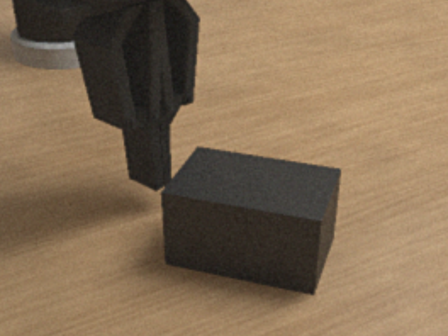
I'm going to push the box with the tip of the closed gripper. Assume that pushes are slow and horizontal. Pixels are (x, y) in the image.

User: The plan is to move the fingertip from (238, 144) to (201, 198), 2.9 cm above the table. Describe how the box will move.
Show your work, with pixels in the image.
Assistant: In the image, it goes mostly down.
The center of mass is at (252, 217). Projected to the push's height, it's at (253, 202).
The push's line passes left of the center of mass.
Pushing down, left of the center of mass, turns it counterclockwise.
Answer: It slides, and turns counterclockwise by about 40° (seen from above).
